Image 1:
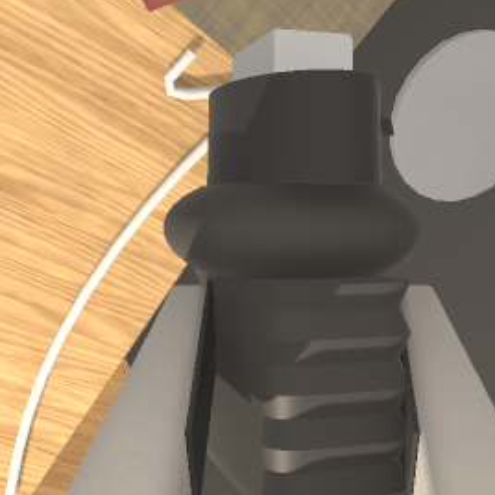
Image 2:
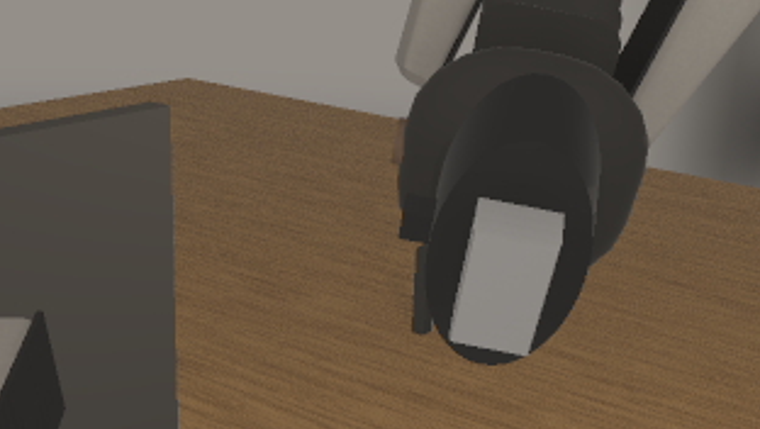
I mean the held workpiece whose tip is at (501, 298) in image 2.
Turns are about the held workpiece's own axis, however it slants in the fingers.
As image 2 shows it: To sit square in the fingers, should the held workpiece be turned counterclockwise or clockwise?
Clockwise
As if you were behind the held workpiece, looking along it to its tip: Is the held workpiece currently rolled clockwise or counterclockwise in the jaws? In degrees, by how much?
Clockwise, 19 degrees
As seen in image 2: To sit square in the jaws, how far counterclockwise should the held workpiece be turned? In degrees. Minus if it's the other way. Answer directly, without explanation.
-19
